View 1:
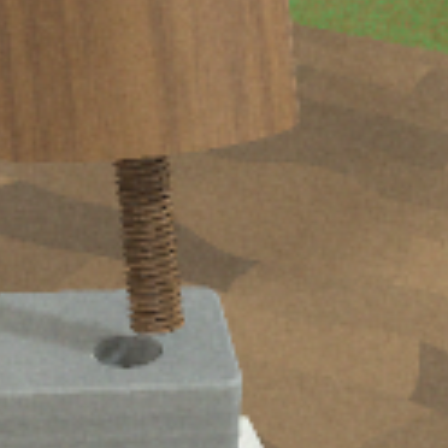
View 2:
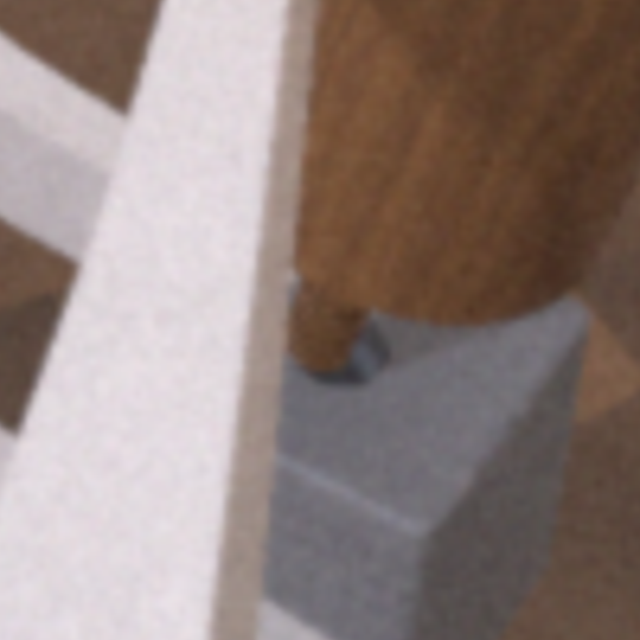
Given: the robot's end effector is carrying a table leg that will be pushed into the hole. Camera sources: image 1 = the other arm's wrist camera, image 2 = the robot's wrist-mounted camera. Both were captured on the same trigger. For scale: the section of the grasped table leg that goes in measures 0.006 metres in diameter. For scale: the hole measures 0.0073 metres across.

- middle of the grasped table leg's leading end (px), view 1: (157, 327)
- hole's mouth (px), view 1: (126, 349)
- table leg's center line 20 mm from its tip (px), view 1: (139, 140)
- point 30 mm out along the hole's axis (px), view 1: (126, 80)
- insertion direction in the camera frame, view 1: [-0.01, 0.87, 0.49]
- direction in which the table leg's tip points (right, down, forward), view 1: [0.10, 0.95, 0.29]
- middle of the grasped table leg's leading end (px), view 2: (315, 343)
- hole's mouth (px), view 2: (343, 350)
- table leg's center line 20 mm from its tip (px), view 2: (401, 156)
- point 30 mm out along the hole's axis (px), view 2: (379, 44)
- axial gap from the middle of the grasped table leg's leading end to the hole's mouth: 3.0 mm
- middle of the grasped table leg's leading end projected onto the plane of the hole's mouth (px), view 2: (312, 372)
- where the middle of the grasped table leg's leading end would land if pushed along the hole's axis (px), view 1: (157, 351)
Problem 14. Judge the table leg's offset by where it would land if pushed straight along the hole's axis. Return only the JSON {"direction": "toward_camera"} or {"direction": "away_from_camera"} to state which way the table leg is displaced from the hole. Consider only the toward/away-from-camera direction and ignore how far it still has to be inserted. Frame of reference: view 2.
{"direction": "toward_camera"}
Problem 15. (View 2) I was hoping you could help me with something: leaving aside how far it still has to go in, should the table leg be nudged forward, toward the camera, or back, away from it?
back
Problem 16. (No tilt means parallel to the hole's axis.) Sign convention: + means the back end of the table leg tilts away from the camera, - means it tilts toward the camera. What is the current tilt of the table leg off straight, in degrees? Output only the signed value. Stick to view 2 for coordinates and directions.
-2
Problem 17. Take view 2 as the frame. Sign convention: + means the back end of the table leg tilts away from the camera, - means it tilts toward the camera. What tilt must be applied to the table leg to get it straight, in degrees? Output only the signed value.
+2
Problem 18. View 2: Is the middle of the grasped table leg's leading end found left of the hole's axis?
yes
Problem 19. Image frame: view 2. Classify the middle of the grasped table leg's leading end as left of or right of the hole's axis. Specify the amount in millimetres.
2.2 mm left
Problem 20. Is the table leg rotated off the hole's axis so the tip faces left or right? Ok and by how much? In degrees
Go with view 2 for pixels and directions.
14° left
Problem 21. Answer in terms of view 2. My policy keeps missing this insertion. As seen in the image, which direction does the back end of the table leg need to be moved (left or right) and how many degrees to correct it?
Left, 14 degrees
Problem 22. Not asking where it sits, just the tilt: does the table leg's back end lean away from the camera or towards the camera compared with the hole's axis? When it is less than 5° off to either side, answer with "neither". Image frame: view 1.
away
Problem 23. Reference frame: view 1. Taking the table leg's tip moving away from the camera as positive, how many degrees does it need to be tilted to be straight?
12°
